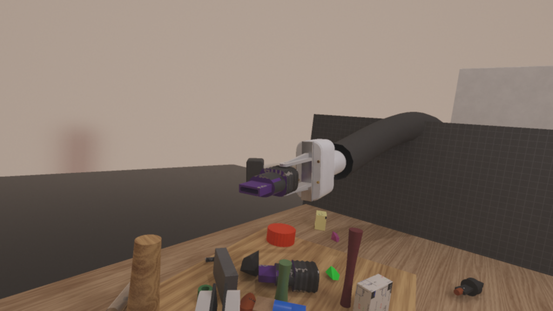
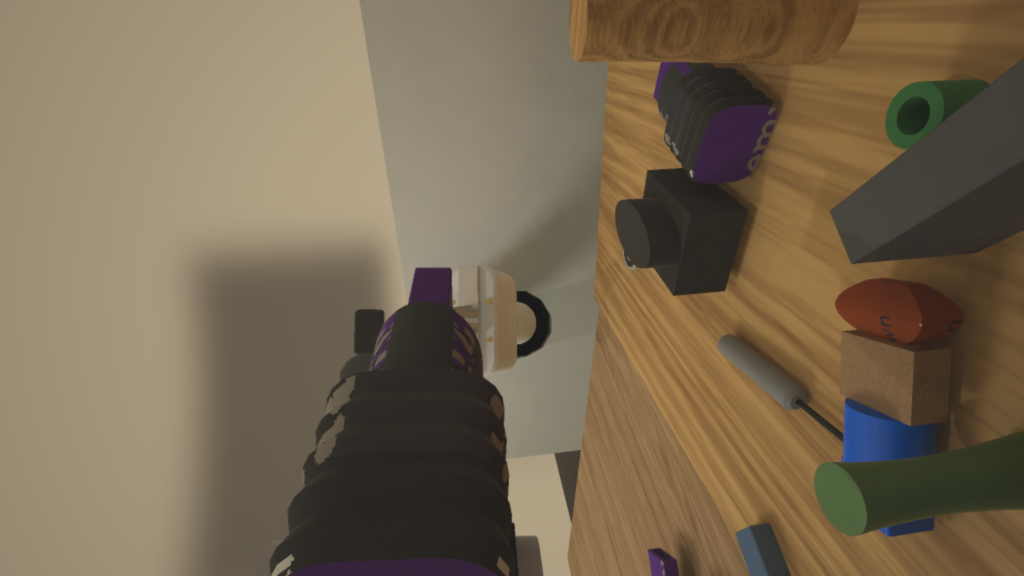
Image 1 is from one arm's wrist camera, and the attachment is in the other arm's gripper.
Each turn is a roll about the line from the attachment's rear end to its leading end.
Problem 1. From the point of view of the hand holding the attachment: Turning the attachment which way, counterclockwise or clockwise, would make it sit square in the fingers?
clockwise

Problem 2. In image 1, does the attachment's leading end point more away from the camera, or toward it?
toward

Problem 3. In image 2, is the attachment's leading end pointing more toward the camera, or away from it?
away

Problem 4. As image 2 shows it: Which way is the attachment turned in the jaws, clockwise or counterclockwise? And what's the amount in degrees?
counterclockwise, 2 degrees

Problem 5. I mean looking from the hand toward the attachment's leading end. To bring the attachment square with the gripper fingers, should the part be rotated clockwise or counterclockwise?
clockwise
